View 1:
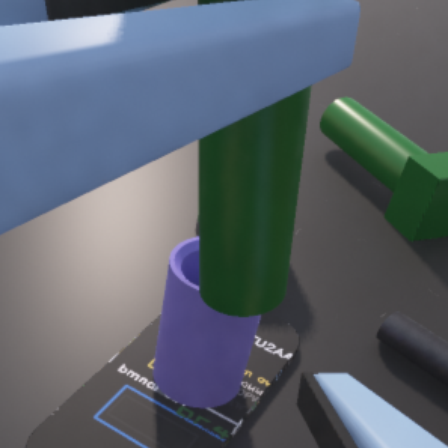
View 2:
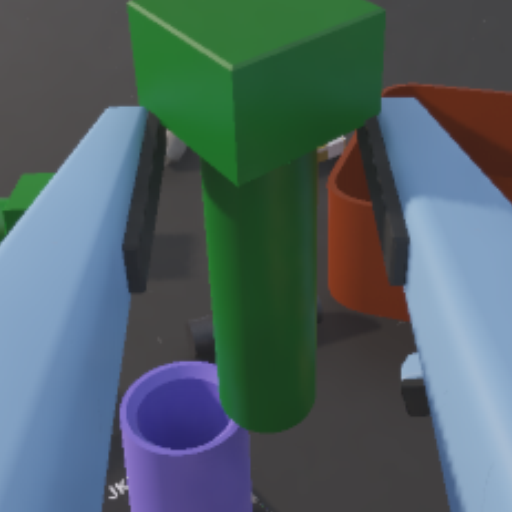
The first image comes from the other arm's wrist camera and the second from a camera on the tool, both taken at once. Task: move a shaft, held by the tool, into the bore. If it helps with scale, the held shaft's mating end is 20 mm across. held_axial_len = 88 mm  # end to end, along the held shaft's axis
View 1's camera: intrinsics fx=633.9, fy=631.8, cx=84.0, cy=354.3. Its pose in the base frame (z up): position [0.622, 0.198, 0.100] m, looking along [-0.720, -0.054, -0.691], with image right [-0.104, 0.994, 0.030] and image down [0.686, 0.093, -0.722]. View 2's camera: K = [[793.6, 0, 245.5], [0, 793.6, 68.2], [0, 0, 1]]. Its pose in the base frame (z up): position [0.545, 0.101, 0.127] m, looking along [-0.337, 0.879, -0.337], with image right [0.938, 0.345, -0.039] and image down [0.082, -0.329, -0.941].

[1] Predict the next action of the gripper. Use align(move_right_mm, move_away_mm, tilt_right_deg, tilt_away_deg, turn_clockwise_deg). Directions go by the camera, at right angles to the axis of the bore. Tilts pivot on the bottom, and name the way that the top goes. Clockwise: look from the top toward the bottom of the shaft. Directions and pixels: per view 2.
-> align(-17.7, 4.7, 1, 10, 0)
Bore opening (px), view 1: (220, 264)
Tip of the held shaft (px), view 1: (242, 288)
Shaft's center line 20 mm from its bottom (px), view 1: (246, 217)
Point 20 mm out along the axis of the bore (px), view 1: (235, 196)
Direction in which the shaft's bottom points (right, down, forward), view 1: [0.13, 0.69, 0.72]
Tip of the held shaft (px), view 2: (267, 390)
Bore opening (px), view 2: (183, 404)
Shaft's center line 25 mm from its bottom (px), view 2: (264, 302)
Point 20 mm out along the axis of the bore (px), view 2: (177, 326)
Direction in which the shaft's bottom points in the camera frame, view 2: [0.04, 0.87, 0.49]
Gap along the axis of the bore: 6 mm
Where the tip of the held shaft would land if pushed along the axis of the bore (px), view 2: (268, 414)
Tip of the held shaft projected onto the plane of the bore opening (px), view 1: (236, 308)
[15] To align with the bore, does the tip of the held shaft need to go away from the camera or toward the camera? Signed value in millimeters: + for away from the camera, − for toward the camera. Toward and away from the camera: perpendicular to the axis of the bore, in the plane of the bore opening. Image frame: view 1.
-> 17
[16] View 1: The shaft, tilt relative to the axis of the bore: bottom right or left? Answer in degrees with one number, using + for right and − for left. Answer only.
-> 8
